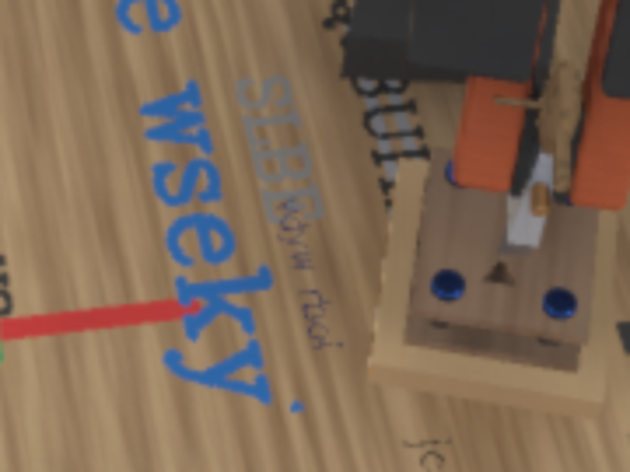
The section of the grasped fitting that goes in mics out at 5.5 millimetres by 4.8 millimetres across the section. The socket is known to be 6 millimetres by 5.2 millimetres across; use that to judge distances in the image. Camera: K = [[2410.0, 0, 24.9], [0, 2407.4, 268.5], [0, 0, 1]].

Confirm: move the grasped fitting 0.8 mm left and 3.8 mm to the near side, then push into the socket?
Not yet. Turn the grasped fitting 4° clockwise, as seen from its top. Then make that move, and push it straight in.
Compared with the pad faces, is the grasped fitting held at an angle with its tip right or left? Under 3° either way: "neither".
neither
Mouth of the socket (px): x=500, y=275
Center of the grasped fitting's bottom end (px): x=513, y=247
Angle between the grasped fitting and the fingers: 33°
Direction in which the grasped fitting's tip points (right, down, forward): [-0.02, 0.55, 0.83]
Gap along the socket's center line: 3.4 mm
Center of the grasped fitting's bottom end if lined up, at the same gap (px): x=503, y=263
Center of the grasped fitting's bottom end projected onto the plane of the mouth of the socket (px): x=509, y=259
